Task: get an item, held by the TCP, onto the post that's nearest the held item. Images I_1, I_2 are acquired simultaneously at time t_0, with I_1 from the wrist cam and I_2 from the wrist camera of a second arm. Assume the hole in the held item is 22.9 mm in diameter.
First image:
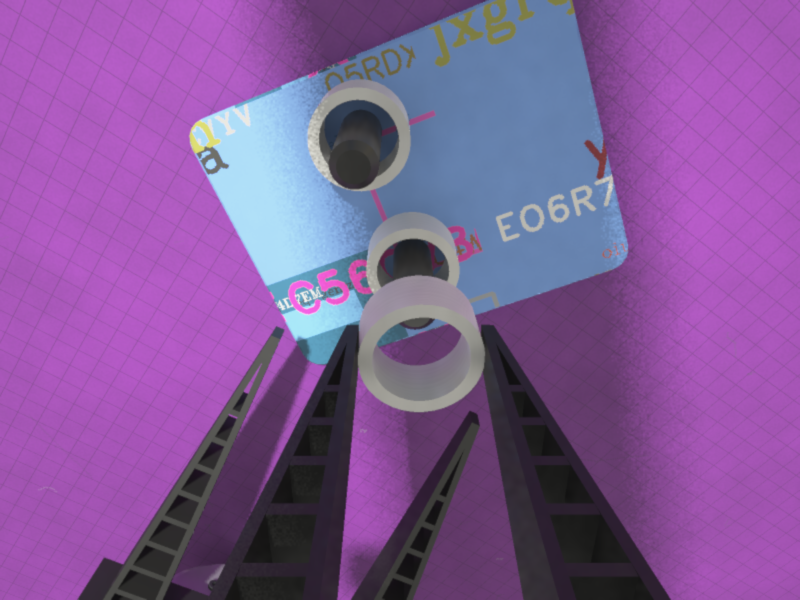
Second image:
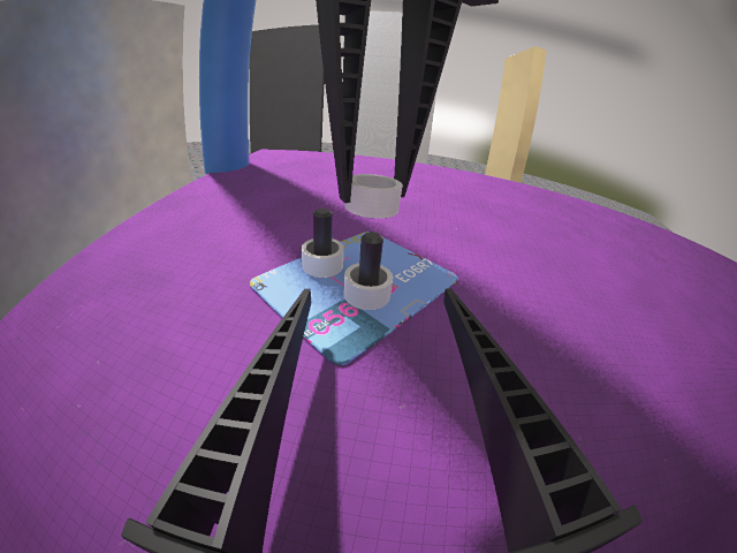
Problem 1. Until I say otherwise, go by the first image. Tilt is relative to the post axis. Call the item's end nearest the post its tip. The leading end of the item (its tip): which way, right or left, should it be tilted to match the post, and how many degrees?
Right, 2°

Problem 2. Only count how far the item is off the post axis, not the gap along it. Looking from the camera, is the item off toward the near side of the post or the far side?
Near side

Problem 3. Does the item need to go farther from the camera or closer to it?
Farther from the camera, by 4 mm.
